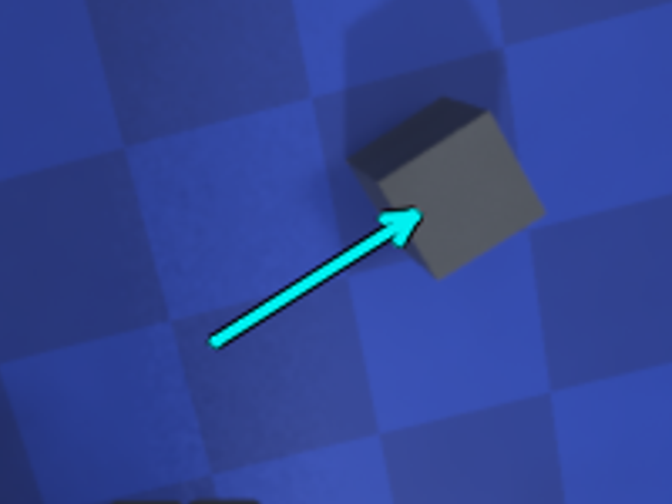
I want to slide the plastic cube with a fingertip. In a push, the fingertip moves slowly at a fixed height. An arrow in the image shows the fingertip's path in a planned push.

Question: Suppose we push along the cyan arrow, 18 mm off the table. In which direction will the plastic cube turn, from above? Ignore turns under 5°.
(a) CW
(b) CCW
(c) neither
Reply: c
